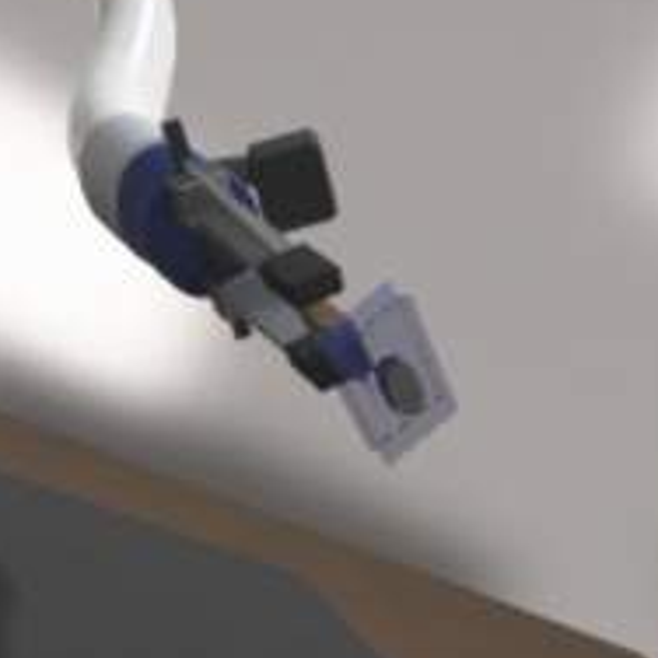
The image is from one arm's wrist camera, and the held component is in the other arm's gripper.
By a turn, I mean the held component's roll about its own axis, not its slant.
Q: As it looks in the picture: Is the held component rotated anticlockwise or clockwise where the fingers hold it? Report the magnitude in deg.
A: anticlockwise, 13 deg
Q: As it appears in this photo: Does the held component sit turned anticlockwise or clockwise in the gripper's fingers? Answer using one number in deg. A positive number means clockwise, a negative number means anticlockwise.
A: -13
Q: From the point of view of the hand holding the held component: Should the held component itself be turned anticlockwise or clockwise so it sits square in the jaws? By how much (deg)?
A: anticlockwise, 13 deg
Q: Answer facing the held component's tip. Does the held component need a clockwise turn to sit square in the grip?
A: yes
